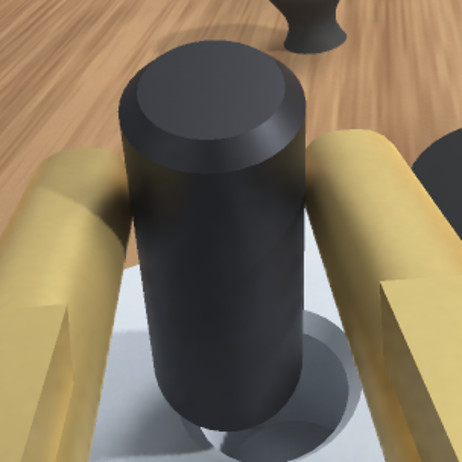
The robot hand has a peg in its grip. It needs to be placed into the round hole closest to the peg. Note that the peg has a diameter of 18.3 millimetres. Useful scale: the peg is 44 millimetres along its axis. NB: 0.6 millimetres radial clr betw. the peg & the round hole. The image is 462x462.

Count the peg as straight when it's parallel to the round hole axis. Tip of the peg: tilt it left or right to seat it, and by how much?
Right by 5.9°
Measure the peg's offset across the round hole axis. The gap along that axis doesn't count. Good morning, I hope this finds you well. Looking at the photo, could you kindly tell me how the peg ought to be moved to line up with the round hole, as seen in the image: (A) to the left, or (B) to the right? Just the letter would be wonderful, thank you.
B
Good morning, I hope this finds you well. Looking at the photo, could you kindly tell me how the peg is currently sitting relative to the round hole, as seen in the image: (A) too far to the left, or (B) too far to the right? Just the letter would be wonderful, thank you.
A
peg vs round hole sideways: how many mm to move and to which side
4 mm, right
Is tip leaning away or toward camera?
away
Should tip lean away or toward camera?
toward
